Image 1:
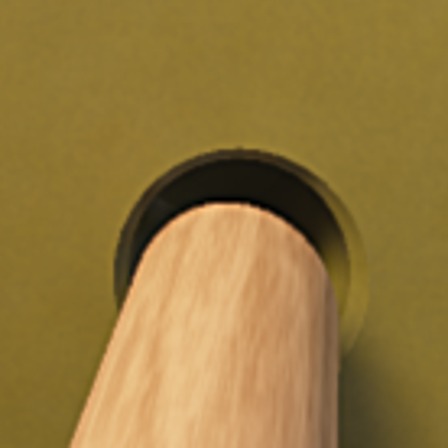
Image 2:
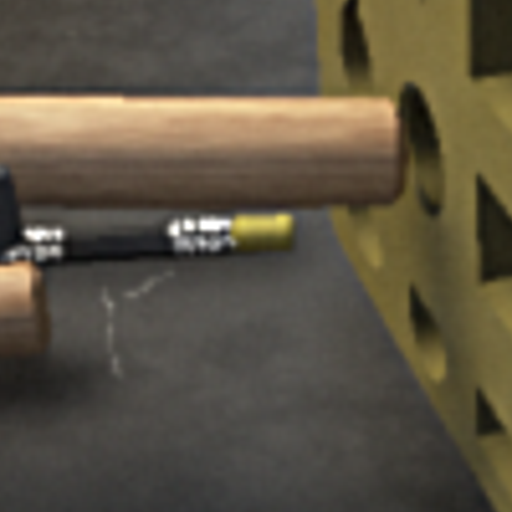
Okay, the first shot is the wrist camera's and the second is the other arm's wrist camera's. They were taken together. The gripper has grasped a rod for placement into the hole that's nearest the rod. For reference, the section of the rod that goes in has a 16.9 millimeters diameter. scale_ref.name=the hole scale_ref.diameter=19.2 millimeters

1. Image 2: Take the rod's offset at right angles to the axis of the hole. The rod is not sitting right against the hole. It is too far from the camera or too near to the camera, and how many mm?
Too far from the camera, by 1 mm.
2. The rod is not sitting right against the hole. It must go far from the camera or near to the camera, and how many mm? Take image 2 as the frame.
Near to the camera, by 1 mm.
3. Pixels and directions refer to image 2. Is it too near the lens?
No
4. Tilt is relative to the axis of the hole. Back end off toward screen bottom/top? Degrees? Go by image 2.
Toward screen top, 11°
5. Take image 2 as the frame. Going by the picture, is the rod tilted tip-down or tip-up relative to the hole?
tip-down
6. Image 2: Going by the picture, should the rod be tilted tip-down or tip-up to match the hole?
tip-up
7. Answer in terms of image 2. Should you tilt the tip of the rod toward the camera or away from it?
away
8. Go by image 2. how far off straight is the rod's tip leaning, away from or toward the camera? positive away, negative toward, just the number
-5°
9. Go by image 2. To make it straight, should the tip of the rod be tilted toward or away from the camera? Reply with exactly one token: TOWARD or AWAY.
AWAY
